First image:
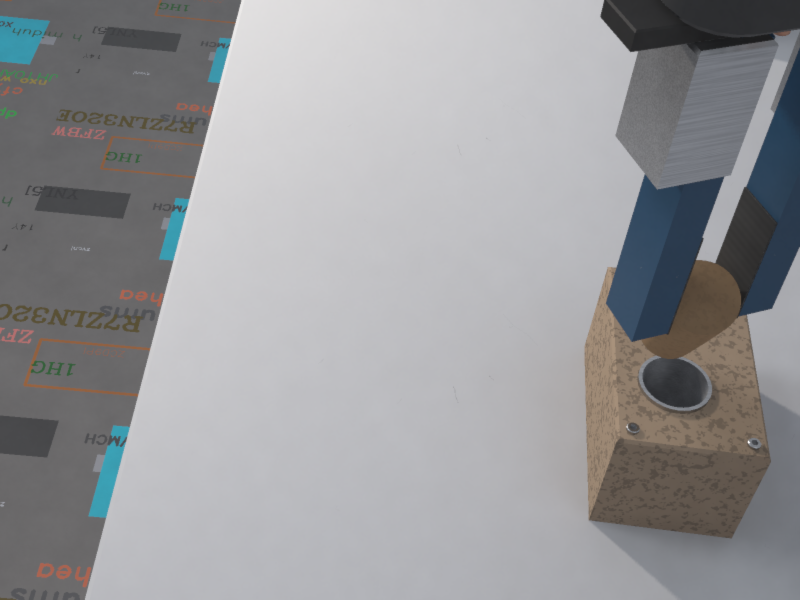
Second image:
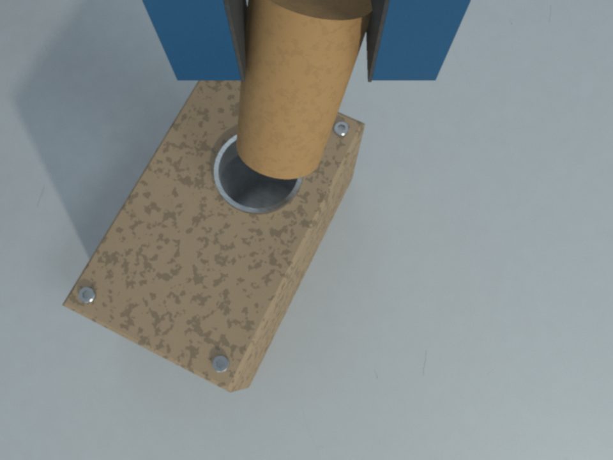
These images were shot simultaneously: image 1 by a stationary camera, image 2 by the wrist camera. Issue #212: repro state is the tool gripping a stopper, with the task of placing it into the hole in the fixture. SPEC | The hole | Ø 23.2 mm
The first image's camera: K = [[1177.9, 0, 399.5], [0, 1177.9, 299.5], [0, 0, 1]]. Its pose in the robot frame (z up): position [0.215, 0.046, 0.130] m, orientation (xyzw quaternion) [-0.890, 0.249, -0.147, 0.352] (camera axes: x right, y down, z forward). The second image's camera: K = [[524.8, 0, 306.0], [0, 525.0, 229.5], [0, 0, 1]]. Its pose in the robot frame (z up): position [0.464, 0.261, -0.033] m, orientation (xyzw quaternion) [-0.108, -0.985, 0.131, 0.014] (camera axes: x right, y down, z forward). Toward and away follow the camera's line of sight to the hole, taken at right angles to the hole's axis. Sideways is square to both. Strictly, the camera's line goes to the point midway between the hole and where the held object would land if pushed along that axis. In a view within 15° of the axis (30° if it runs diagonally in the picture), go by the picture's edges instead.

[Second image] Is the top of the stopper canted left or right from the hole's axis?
right
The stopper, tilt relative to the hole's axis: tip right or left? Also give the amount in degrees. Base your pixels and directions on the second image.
left, 16 degrees
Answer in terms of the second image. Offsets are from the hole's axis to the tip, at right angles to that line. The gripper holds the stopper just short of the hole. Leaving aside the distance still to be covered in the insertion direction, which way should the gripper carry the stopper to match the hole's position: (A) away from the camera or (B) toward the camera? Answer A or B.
A
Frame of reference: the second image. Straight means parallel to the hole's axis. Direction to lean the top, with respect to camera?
Toward the camera.
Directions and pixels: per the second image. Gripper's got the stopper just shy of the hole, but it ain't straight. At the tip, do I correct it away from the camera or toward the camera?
Away
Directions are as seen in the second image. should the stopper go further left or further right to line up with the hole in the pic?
further left
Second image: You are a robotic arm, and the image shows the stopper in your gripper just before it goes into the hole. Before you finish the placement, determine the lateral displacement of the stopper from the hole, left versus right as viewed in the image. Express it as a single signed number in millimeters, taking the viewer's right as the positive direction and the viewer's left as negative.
+6.2 mm
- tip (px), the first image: (668, 329)
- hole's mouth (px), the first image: (675, 381)
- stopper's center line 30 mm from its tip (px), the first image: (693, 305)
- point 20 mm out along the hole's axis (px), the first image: (690, 343)
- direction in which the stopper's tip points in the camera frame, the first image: [-0.04, 0.27, 0.96]
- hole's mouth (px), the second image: (258, 169)
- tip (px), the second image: (279, 149)
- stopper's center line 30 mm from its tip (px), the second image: (303, 33)
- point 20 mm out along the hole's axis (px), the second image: (251, 140)
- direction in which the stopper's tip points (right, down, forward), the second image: [-0.20, 0.65, 0.73]
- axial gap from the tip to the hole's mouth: 24.6 mm
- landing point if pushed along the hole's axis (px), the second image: (283, 184)
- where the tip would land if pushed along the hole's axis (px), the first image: (651, 376)
